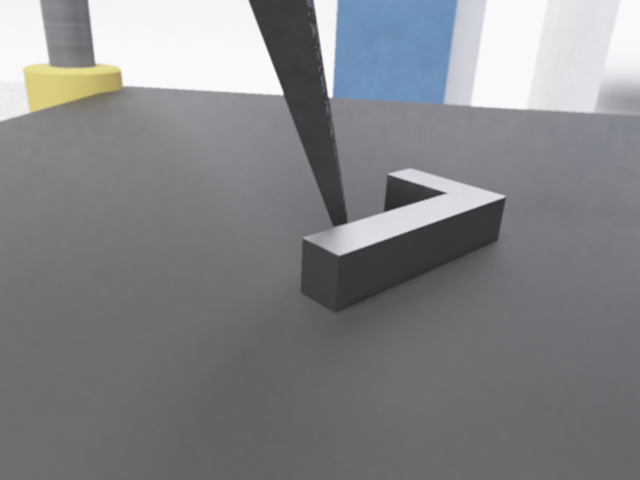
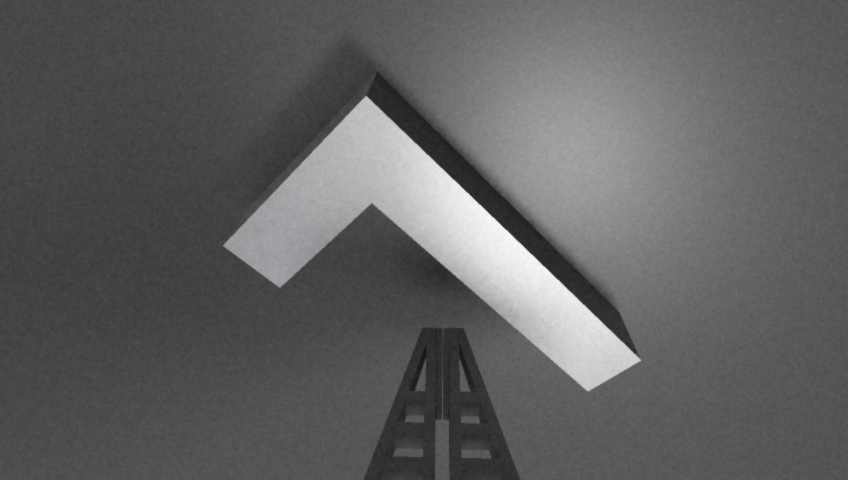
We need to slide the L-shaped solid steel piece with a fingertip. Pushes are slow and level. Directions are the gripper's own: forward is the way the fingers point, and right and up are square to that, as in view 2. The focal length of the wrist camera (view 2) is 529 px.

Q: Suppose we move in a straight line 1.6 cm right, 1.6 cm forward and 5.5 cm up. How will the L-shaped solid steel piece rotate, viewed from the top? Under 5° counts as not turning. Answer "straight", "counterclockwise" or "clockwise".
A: counterclockwise
